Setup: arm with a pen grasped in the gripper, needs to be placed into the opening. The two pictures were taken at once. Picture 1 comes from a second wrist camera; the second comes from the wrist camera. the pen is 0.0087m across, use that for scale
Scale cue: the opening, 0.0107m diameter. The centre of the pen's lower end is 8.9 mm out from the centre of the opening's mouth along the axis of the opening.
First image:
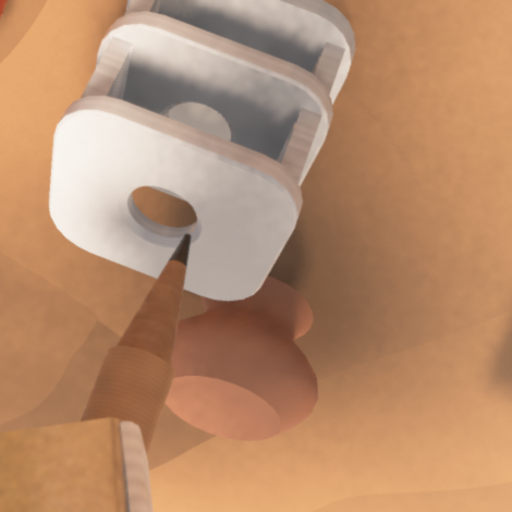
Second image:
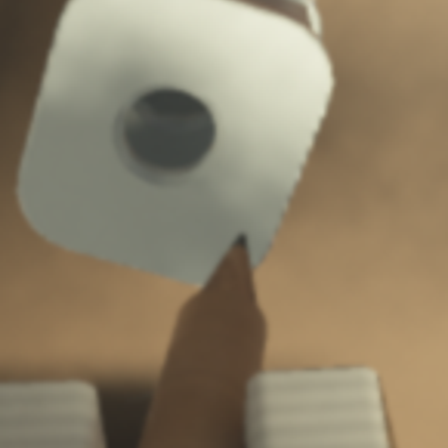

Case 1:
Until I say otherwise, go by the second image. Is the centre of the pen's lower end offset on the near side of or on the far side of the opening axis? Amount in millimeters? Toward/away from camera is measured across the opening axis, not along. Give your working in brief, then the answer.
The second image: leading end at (242, 236), opening at (168, 135)
The first image: leading end at (188, 235), opening at (159, 217)
Let g be the gap along the axis, d the offset away from the second image's camera, and s the offset to the right in the second image
s ≈ 8.8 mm
In the second image it looks 9.5 mm out along the axis: 0.39 g + 0.92 d - 0.08 s = 9.5
In the first image it looks 0.6 mm out along the axis: 0.8 g - 0.19 d - 0.58 s = 0.6
Solving: g = 8.9 mm, d = 7.3 mm
Final answer: Far side, 7.3 mm

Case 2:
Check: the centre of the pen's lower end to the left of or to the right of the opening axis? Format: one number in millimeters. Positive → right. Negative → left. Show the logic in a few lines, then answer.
Leading end at (242, 236), opening at (168, 135)
Gap along the axis ≈ 8.9 mm
Pushed straight in, it lands at (242, 200)
Its miss has a component of 77.8 px right
Scale that way ≈ 8.81 px/mm
Offset = 77.8 / 8.81 = 8.8 mm
Final answer: 8.8

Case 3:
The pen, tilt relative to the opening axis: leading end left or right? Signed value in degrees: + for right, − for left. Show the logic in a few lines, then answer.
Leading end at (242, 236)
30 mm back along its center line: (206, 397)
If it were straight, that would be at (241, 399)
The difference has a component of 35.6 px left
At about 11.7 px/mm, that's 35.6 / 11.7 = 3.0 mm
Its tail end leans asin(3.0 / 30) = 6° that way, so its leading end points right
Final answer: 6

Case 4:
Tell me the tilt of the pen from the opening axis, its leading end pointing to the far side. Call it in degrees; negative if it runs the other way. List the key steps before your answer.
Leading end at (242, 236)
30 mm back along its center line: (206, 397)
If it were straight, that would be at (241, 399)
The difference has a component of 1.8 px to the far side
At about 9.47 px/mm, that's 1.8 / 9.47 = 0.2 mm
Its tail end leans asin(0.2 / 30) = 0° that way
Final answer: 0
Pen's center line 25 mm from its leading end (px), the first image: (123, 410)
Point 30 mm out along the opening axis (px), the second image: (149, 266)
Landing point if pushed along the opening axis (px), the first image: (209, 184)
